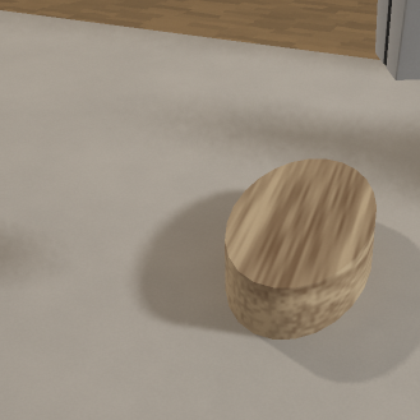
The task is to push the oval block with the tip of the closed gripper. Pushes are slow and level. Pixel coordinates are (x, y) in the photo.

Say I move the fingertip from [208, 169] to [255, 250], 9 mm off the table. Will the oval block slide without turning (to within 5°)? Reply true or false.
false
